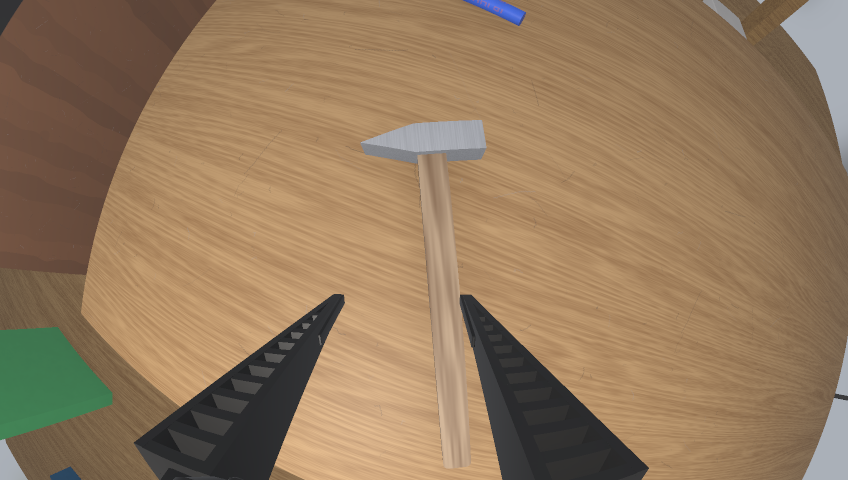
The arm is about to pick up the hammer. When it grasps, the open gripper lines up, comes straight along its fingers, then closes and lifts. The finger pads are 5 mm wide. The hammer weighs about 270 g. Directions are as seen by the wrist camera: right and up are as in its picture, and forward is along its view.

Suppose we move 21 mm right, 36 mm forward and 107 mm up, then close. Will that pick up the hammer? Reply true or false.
false

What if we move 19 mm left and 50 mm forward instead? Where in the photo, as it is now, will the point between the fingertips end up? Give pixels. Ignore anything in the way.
(378, 285)

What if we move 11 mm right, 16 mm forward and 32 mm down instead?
(422, 349)

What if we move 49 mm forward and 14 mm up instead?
(406, 263)

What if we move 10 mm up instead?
(401, 280)

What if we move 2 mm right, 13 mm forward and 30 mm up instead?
(406, 239)

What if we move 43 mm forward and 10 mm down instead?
(406, 302)

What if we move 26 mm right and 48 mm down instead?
(451, 386)

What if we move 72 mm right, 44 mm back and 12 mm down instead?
(576, 345)
